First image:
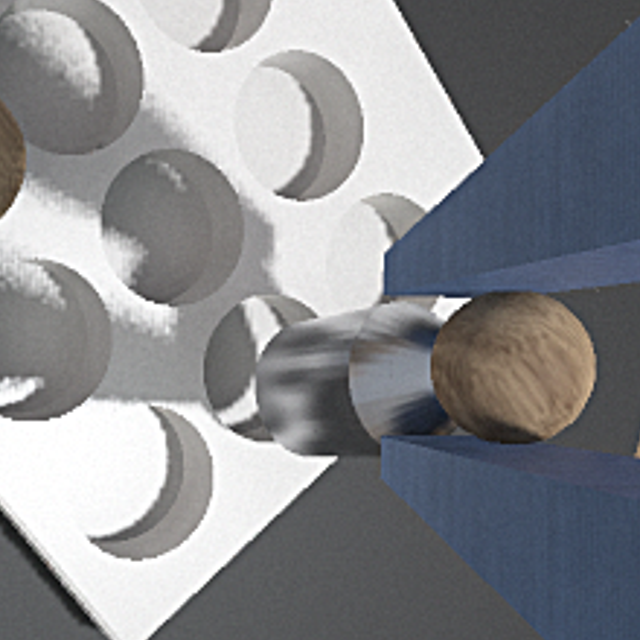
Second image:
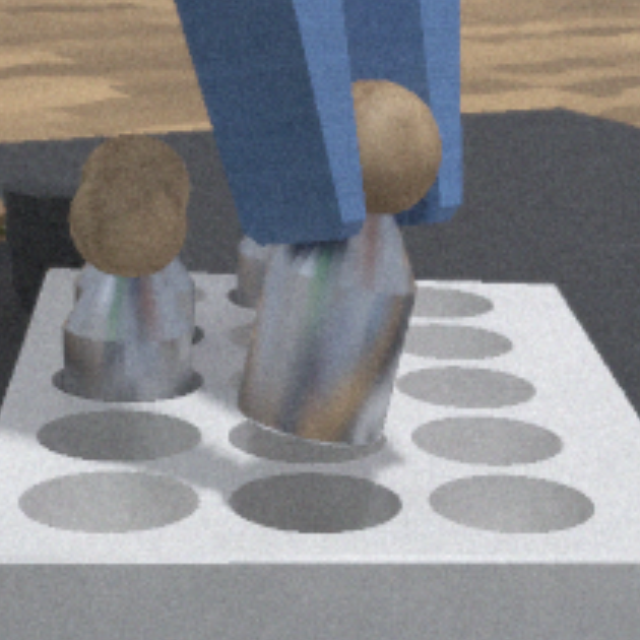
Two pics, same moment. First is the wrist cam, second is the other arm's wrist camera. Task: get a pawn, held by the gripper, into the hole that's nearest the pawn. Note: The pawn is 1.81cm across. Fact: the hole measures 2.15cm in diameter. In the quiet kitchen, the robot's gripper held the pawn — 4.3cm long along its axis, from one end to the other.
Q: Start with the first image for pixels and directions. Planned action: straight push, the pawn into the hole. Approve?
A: No. Tilt the pawn's back end 10° down in the image and 6° towards the camera, pivoting on its leading end. Shift the pawn 2.1 mm up in the image. Then guide it straight in.
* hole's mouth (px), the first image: (271, 368)
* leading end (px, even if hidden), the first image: (308, 389)
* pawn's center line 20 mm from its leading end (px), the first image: (412, 377)
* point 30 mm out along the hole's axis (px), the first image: (391, 385)
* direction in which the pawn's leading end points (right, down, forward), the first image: [-0.50, 0.10, 0.86]
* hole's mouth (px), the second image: (316, 501)
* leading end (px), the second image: (308, 422)
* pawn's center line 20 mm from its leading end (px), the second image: (345, 266)
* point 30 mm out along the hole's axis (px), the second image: (324, 270)
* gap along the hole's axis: 11.0 mm
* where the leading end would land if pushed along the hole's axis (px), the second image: (305, 506)
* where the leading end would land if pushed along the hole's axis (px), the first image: (270, 383)

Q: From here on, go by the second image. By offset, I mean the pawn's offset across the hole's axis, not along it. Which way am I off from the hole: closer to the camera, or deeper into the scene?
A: Closer to the camera.

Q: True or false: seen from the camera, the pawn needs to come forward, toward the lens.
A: False
